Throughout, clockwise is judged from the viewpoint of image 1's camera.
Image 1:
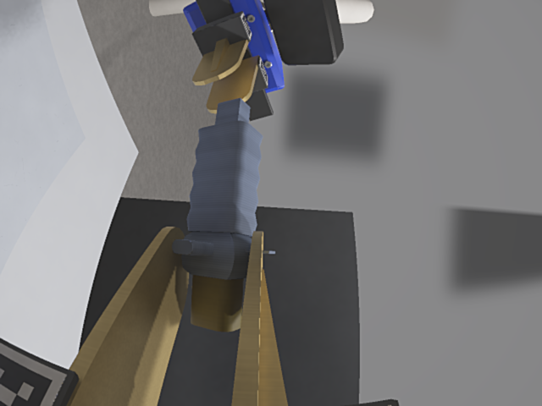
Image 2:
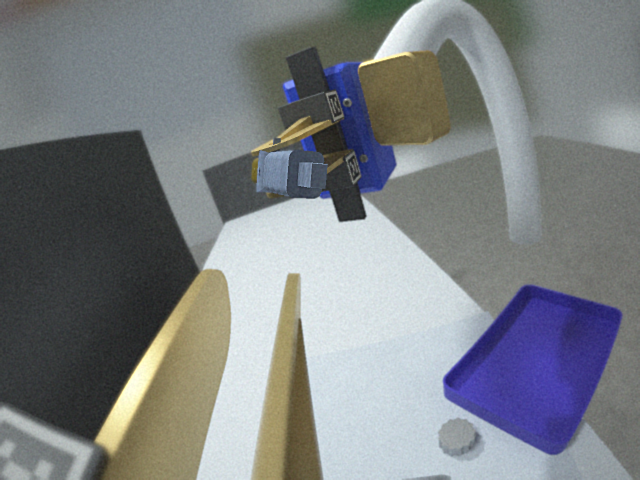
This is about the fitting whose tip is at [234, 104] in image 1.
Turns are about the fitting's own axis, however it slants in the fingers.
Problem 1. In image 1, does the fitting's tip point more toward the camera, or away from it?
away
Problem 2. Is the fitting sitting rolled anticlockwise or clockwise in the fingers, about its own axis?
anticlockwise
